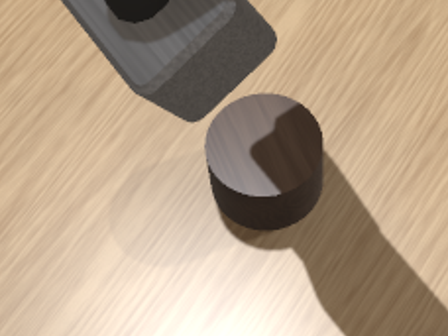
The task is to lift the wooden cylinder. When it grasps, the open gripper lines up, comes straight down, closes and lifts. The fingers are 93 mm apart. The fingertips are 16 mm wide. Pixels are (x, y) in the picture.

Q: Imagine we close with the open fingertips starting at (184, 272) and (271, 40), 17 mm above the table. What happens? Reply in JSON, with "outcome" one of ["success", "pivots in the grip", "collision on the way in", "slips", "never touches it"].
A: {"outcome": "success"}
